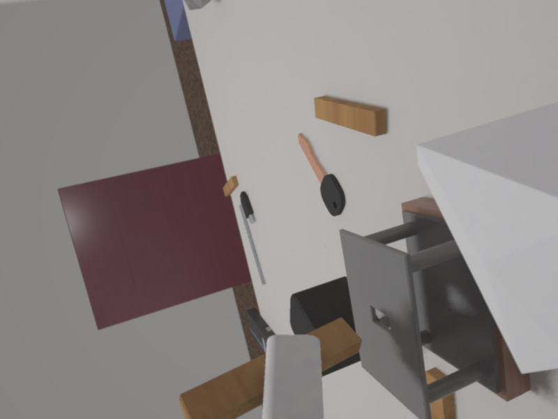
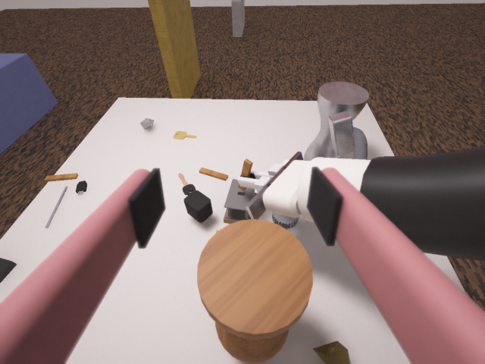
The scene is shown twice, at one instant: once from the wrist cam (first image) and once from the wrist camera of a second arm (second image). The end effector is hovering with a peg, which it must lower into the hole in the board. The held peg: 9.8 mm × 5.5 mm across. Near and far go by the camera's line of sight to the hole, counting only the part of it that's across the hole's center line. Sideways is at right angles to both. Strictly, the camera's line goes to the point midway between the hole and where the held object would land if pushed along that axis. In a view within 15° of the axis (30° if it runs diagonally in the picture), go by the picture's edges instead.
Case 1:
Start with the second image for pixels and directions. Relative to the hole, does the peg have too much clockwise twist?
Yes.
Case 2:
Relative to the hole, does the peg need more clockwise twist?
No.
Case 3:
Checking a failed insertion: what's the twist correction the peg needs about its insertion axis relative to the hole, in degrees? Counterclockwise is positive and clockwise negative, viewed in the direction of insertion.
27°
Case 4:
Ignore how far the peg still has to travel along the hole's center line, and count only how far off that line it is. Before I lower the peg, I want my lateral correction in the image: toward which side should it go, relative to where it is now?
The left.
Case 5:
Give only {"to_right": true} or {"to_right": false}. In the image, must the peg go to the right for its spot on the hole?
{"to_right": false}
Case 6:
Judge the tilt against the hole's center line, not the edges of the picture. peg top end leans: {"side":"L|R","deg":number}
{"side":"R","deg":10}
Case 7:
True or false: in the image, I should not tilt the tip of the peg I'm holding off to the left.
True
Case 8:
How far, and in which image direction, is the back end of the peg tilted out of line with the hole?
10° to the right
